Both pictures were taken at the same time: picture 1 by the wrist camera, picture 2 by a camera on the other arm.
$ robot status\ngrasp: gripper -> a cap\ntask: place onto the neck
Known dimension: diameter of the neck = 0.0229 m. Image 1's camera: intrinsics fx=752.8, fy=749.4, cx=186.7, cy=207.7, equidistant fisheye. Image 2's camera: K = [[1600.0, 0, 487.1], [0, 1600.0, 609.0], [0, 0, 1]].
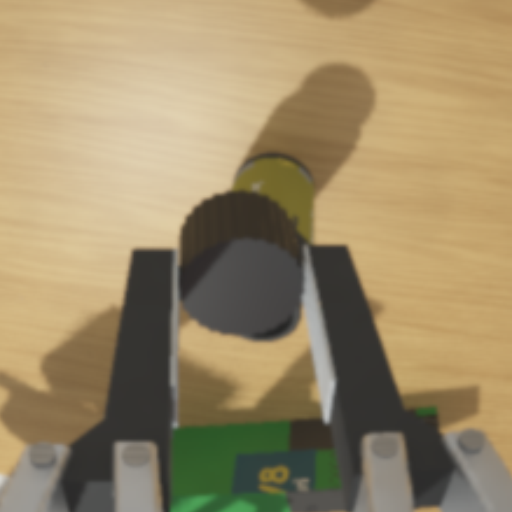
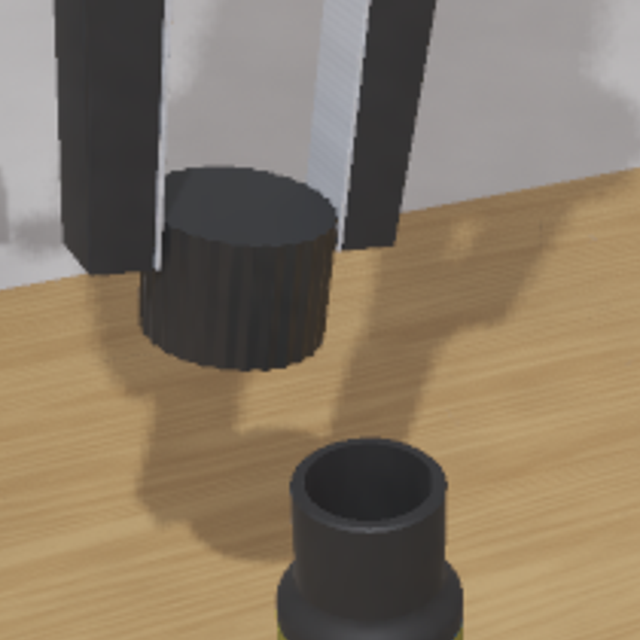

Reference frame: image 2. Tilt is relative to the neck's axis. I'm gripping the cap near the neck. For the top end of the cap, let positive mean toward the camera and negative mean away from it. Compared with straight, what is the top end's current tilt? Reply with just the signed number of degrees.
-4

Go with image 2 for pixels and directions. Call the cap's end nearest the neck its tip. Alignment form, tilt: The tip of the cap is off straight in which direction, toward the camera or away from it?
The tip is off straight by 4° toward the camera.

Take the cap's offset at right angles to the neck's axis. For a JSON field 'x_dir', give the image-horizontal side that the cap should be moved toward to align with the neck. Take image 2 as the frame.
right

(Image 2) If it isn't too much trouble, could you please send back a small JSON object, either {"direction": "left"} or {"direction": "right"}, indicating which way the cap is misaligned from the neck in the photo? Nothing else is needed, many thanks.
{"direction": "left"}

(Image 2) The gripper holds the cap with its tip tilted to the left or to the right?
The tip is tilted to the left.

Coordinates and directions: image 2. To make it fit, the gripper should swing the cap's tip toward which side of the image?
Right

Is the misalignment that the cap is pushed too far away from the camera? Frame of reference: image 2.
Yes

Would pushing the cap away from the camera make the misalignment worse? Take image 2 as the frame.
Yes

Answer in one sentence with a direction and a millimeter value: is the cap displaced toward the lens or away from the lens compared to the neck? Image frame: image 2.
It is displaced 27 mm away from the lens.
